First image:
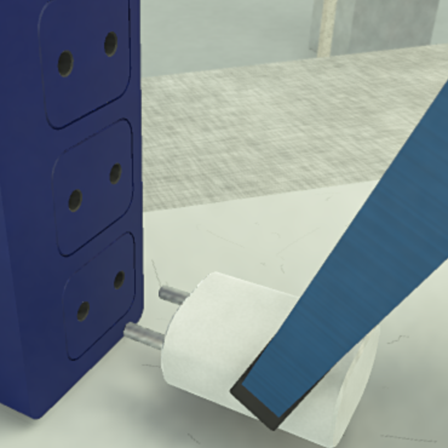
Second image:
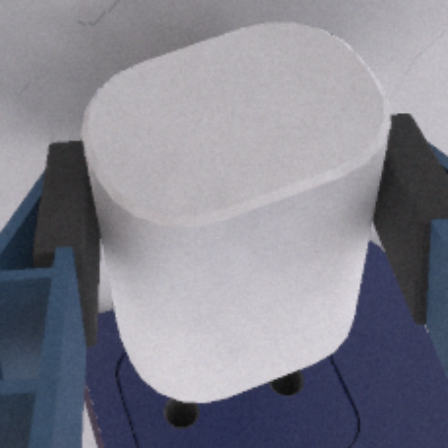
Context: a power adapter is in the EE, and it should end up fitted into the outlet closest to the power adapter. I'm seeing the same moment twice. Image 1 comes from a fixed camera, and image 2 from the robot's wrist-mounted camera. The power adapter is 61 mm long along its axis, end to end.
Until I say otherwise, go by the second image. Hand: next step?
Twist the power adapter 5° clockwise, as seen from its rear end. Then push it straight in.
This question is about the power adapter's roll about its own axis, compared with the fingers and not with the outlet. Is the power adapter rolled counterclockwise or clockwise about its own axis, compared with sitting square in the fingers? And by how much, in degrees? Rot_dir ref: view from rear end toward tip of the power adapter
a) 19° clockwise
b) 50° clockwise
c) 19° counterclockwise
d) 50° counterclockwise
c
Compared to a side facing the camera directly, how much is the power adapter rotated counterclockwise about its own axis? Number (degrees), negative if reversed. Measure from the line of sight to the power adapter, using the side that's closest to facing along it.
25
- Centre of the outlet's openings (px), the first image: (101, 295)
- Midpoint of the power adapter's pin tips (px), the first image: (144, 309)
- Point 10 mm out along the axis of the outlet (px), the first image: (130, 305)
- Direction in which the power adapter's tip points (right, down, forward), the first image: [-0.84, -0.27, 0.48]
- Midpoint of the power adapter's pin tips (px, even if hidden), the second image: (233, 357)
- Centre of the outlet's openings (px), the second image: (234, 395)
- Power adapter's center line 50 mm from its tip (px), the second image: (233, 171)
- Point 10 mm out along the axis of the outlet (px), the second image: (233, 369)
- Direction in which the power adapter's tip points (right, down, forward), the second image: [0.11, 0.62, 0.78]
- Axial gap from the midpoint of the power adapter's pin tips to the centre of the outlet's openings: 14.8 mm
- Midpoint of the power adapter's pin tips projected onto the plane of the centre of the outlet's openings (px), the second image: (234, 396)
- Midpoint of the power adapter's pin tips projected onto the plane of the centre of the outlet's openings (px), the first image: (101, 294)
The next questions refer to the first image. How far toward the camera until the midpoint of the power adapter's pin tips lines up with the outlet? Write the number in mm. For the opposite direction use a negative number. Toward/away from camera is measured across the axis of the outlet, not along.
-0.1
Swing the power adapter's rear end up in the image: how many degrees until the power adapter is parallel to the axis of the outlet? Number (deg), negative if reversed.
0
